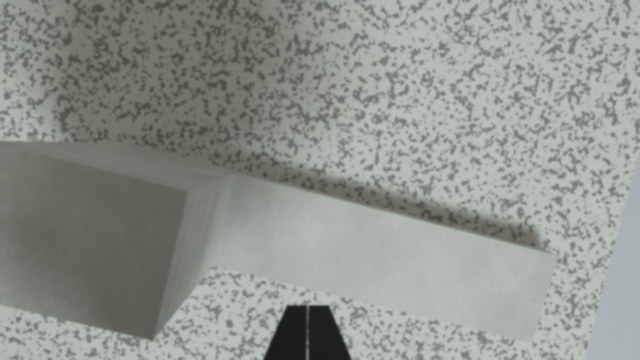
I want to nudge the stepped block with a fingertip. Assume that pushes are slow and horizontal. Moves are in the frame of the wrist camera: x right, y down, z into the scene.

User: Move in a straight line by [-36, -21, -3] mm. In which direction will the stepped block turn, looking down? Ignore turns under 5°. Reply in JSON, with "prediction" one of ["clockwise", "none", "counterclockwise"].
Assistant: {"prediction": "none"}

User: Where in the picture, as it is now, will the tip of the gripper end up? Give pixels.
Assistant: [166, 236]
